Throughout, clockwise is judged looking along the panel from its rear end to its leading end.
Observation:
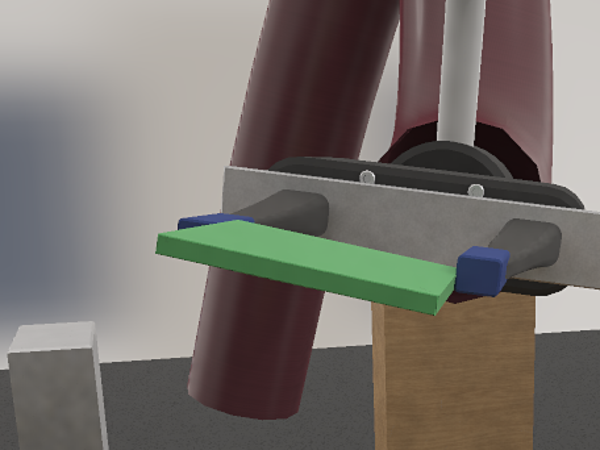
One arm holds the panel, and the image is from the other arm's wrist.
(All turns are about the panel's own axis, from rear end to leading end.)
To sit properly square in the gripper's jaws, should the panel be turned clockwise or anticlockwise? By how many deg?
5° clockwise
